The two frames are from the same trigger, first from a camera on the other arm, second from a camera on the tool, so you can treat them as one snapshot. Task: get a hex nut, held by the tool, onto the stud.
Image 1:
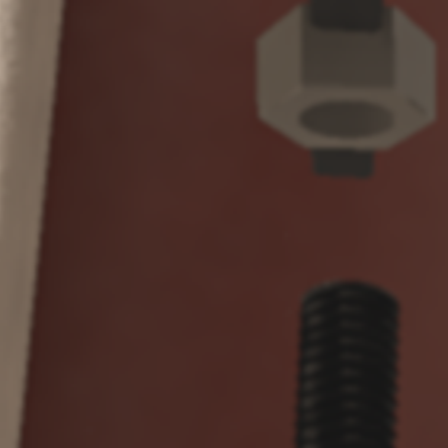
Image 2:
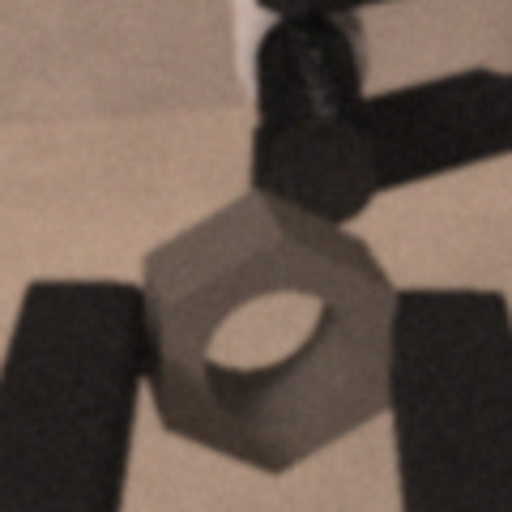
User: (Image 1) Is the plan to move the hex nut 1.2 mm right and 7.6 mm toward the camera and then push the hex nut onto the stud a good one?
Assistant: No. Tilt the hex nut's tail end 3° right and 11° away from the camera, pivoting on its leading end. Then make that move, and slide it straight on.
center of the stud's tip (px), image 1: (350, 301)
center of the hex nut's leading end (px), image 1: (347, 120)
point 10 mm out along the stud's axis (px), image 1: (353, 223)
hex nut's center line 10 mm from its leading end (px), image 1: (346, 42)
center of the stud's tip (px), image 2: (322, 175)
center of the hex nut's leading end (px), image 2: (252, 305)
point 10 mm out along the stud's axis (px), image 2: (328, 212)
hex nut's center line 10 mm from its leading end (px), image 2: (279, 359)
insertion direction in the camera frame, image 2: [-0.07, -0.45, 0.89]
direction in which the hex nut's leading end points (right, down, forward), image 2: [-0.25, -0.48, 0.84]
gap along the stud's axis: 28.7 mm
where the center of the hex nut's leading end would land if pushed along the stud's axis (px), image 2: (245, 186)
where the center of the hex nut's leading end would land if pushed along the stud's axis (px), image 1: (339, 329)
